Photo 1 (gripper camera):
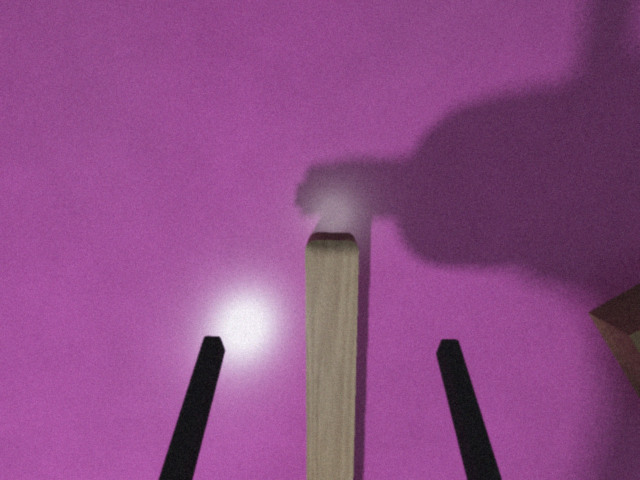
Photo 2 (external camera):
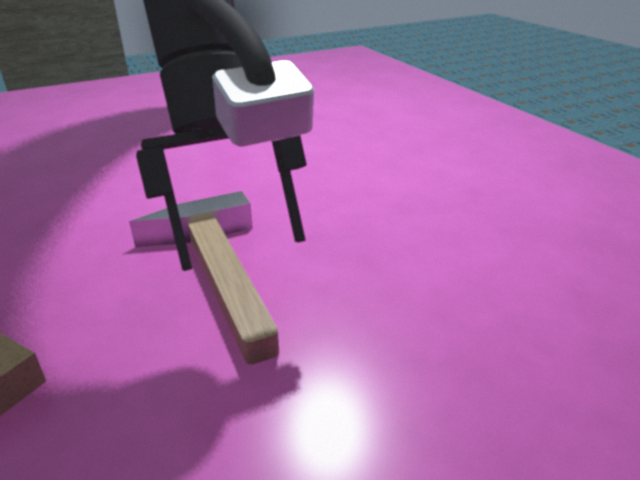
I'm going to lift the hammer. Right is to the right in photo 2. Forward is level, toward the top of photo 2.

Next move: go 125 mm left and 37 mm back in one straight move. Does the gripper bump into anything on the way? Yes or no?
No
